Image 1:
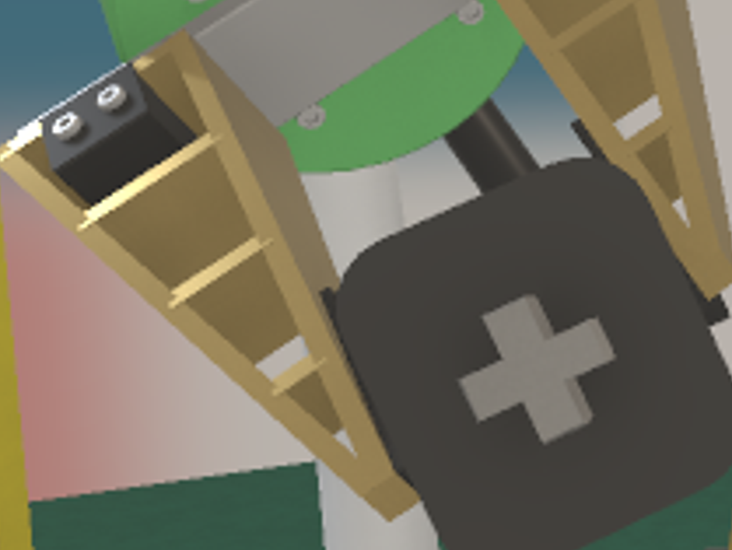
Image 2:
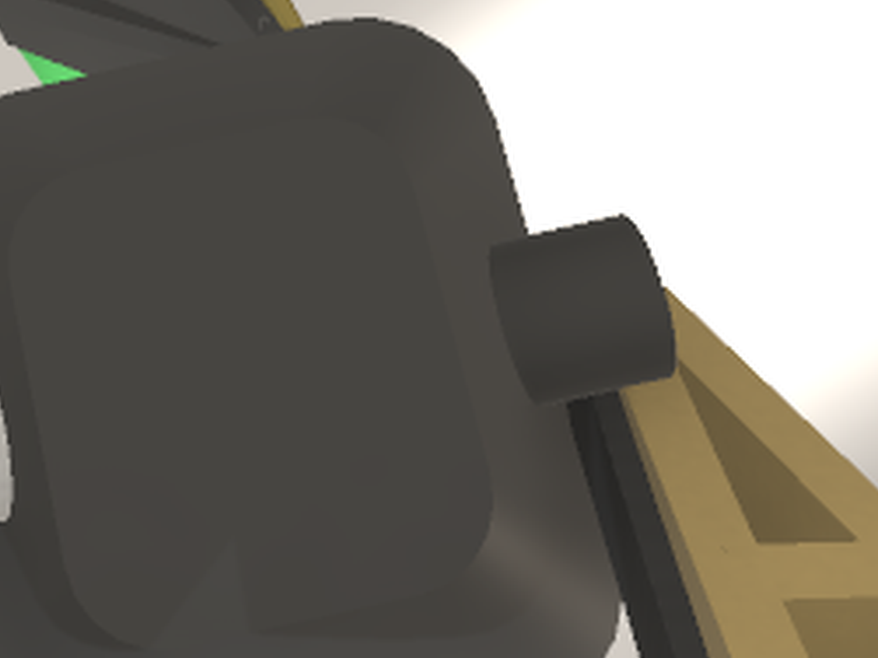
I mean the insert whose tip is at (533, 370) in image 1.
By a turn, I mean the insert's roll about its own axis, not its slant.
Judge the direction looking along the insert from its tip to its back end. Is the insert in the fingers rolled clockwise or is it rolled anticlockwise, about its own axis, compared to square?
Clockwise
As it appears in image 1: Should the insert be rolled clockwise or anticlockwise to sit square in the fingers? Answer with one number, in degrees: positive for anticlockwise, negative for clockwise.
10
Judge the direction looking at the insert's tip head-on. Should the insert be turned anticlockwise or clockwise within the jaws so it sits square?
Anticlockwise
